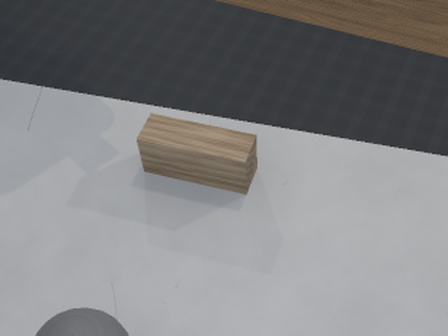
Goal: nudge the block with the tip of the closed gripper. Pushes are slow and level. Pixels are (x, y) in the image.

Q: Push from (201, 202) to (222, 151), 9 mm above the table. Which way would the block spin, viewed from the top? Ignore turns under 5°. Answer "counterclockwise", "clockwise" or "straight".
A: counterclockwise
